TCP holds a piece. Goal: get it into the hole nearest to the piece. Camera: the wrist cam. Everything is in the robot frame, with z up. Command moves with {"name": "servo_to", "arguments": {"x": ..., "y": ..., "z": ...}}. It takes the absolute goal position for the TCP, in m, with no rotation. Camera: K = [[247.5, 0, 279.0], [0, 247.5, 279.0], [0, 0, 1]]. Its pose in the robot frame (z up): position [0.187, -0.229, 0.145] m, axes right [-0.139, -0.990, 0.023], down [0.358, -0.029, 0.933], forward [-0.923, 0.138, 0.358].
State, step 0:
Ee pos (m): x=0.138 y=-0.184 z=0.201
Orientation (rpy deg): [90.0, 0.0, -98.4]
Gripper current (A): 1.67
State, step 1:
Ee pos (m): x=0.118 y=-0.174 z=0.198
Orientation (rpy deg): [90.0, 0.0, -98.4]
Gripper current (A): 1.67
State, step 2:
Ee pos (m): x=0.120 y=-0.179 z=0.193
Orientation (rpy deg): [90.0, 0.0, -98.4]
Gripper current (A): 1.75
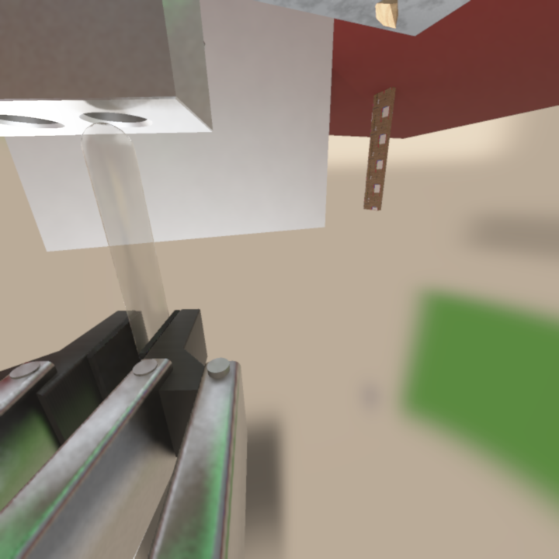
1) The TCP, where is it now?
x=0.120 y=-0.179 z=0.193

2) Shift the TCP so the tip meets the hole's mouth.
{"name": "servo_to", "arguments": {"x": 0.113, "y": -0.177, "z": 0.191}}
